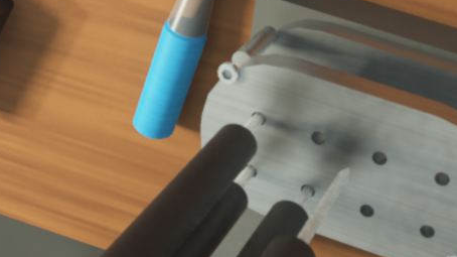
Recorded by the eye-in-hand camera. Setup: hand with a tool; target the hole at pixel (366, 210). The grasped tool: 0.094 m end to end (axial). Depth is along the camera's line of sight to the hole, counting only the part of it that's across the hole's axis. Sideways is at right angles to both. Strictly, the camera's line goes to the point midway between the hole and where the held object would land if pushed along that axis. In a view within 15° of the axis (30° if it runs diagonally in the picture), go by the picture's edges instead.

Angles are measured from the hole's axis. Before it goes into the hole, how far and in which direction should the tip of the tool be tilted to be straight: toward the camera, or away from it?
2° toward the camera

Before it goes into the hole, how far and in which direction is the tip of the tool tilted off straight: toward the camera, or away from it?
2° away from the camera

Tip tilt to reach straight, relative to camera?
2° toward the camera.

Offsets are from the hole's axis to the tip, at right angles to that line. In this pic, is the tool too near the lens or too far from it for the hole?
Too near

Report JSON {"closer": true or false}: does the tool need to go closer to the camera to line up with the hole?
{"closer": false}

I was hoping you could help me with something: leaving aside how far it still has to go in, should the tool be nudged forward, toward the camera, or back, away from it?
back

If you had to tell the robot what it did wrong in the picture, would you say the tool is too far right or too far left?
I'd say it's too far left.
